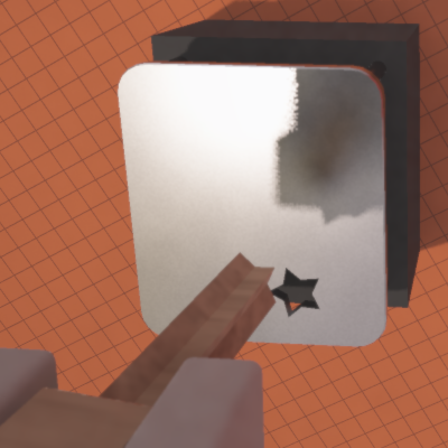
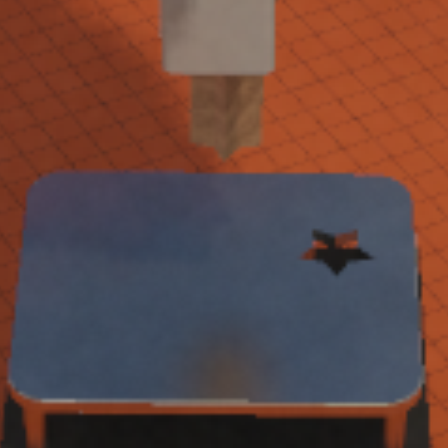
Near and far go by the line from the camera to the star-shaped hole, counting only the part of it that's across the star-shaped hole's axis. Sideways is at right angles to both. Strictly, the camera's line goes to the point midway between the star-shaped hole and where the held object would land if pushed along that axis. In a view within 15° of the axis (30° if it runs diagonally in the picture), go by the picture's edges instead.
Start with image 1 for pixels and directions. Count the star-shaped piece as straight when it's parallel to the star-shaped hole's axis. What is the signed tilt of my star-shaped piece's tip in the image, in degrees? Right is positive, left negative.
6°

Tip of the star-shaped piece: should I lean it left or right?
Left.

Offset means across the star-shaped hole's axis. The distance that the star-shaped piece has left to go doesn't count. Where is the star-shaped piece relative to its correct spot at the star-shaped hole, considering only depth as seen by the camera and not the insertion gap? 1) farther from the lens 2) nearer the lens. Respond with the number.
2

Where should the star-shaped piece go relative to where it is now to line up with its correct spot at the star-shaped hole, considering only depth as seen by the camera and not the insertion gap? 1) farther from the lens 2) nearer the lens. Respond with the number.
1

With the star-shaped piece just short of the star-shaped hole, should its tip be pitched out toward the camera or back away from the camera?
Back away from the camera

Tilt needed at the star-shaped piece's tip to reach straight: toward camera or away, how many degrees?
Away, 4°

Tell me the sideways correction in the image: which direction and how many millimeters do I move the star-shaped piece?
Right, 11.2 mm

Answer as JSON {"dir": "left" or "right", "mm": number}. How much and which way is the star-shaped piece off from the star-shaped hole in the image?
{"dir": "left", "mm": 11.2}

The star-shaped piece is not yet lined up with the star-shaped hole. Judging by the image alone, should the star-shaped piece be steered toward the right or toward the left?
Toward the right
